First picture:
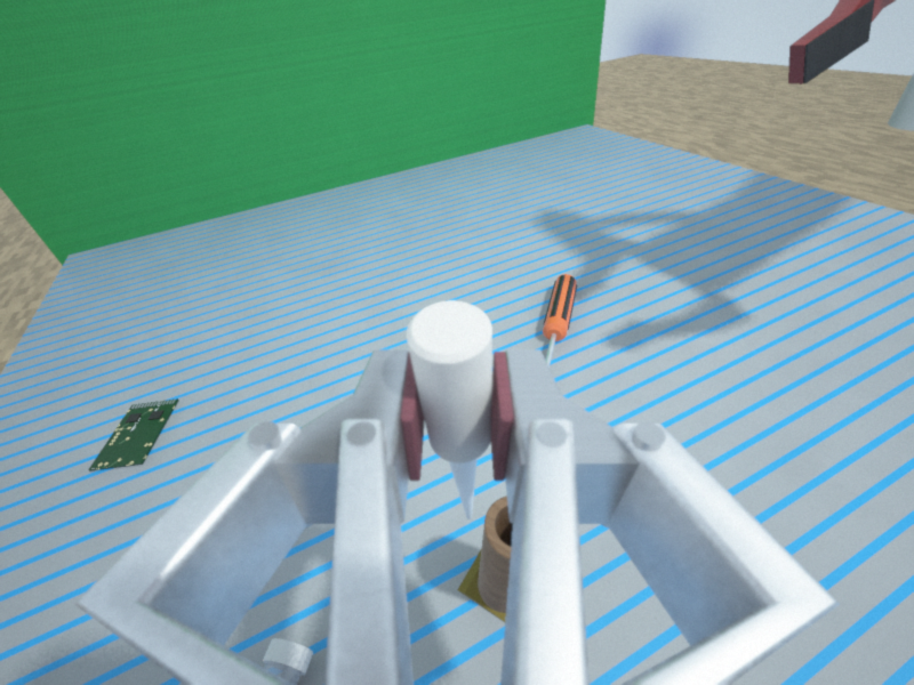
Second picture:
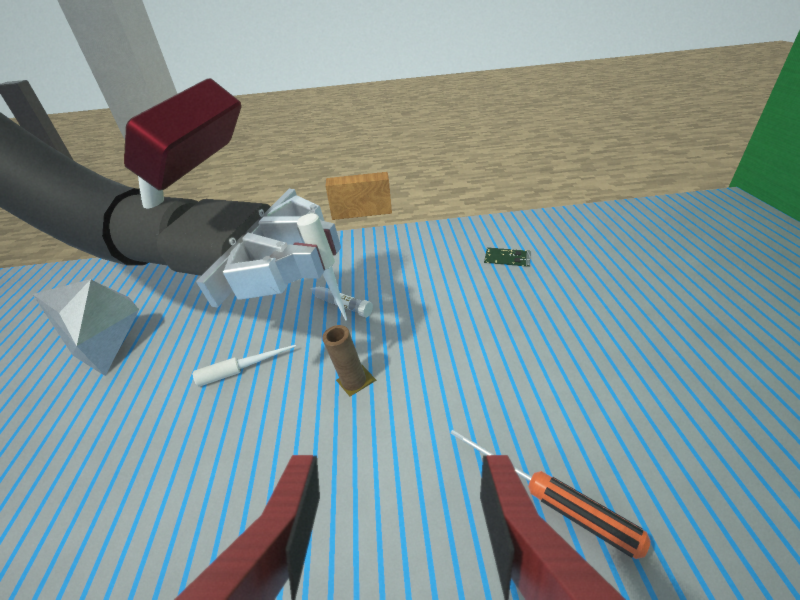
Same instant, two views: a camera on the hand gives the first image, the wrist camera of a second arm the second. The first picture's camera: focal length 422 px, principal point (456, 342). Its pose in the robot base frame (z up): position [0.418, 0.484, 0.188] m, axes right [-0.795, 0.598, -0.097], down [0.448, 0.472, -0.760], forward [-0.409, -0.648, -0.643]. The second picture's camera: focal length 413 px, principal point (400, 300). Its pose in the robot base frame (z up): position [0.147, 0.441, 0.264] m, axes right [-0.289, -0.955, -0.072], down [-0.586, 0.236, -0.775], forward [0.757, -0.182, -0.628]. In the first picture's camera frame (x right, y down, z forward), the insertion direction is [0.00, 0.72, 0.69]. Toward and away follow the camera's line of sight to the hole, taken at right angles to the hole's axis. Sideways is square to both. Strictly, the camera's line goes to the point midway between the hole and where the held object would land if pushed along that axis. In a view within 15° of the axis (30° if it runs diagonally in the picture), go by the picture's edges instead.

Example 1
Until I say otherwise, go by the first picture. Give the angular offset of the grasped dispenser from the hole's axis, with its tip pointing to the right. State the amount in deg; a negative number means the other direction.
3
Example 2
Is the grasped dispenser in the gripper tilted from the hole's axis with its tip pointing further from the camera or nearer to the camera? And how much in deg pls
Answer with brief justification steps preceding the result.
Tip at (469, 516)
50 mm back along its center line: (460, 436)
If it were straight, that would be at (473, 423)
The difference has a component of 14.5 px nearer to the camera
At about 3.68 px/mm, that's 14.5 / 3.68 = 3.9 mm
Its back end leans asin(3.9 / 50) = 4° that way, so its tip points further from the camera
=> further, 4°
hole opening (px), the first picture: (516, 525)
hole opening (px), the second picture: (335, 334)
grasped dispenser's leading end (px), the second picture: (346, 319)
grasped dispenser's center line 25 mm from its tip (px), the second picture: (336, 293)
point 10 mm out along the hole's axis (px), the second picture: (331, 325)
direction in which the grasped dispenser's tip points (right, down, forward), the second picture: [0.21, 0.77, 0.61]
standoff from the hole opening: 1.3 mm
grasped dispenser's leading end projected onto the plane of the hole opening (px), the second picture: (346, 320)
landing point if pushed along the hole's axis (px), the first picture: (469, 518)
